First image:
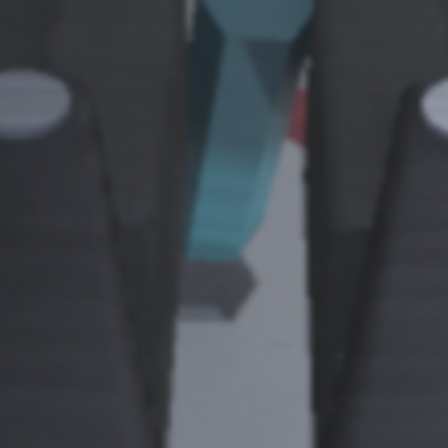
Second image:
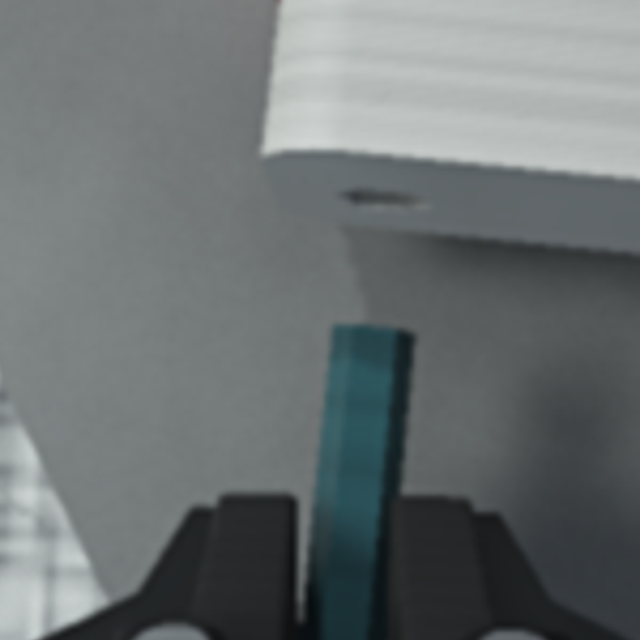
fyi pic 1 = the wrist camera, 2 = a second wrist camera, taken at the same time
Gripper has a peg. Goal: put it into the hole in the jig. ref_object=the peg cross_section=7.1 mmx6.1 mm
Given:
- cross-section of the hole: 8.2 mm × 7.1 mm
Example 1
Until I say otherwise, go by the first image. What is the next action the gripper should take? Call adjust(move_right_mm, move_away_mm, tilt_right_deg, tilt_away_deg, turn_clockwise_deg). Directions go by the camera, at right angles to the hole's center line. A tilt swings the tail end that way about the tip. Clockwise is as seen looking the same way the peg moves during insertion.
adjust(0.3, 0.0, 0, 0, 0)
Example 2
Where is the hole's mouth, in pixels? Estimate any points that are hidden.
[205, 279]
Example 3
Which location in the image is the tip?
[212, 222]
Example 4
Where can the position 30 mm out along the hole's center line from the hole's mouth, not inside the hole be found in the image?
[240, 96]
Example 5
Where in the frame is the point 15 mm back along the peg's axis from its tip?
[232, 127]
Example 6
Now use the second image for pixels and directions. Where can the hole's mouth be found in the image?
[382, 200]
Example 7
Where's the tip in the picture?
[374, 328]
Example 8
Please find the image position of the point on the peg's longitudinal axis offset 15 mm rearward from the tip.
[355, 514]
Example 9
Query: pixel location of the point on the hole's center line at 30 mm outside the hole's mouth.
[348, 566]
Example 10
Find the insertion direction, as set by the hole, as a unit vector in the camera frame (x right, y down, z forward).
[0.10, -0.97, 0.22]
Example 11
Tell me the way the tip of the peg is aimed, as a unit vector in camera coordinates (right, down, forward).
[0.11, -0.97, 0.22]
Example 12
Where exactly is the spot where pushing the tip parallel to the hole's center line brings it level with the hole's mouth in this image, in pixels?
[386, 200]
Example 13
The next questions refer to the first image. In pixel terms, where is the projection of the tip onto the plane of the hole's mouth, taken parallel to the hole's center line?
[201, 278]
